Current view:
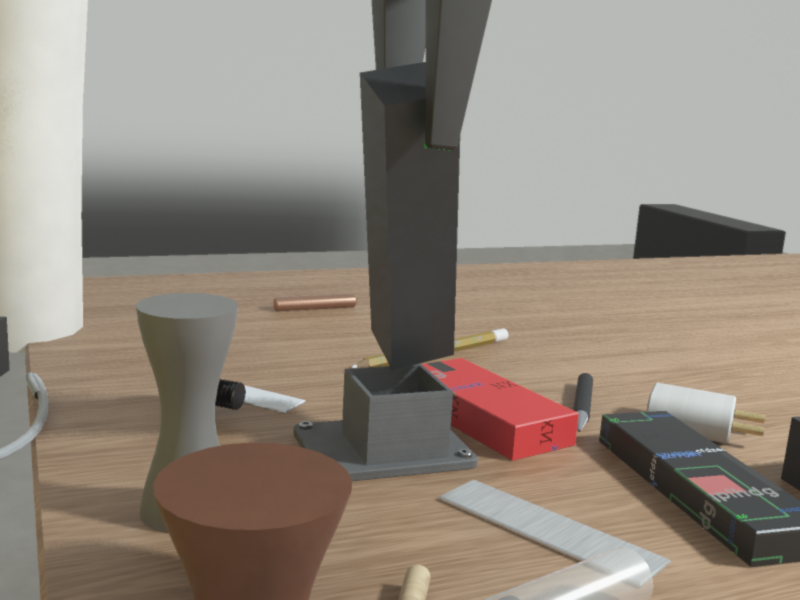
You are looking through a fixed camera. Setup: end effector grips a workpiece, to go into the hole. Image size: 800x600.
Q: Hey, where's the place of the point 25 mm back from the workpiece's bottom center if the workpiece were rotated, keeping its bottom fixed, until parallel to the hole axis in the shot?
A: (415, 290)
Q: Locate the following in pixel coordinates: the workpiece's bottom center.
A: (411, 342)
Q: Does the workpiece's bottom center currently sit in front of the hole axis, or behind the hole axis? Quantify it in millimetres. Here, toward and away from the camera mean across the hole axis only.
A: 20.2 mm behind
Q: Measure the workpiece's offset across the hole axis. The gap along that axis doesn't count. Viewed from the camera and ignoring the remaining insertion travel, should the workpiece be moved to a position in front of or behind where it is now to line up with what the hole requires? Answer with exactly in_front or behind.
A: in_front
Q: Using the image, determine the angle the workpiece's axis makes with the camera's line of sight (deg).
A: 49
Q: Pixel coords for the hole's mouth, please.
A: (397, 379)
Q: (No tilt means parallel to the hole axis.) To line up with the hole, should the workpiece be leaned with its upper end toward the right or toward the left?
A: Its upper end should be leaned toward the right.
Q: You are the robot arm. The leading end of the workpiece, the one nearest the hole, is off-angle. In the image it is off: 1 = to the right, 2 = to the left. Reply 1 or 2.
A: 1
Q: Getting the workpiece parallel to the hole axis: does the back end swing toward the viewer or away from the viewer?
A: away
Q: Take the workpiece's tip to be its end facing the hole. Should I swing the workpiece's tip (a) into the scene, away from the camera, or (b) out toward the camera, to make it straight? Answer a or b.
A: b
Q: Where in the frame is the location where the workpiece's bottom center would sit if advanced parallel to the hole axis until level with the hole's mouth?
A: (410, 366)
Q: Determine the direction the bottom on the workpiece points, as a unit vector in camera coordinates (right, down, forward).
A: [0.01, 0.78, 0.62]
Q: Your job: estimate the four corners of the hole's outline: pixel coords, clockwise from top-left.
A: (349, 369), (419, 365), (447, 390), (372, 395)
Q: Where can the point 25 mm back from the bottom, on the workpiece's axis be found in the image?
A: (411, 300)
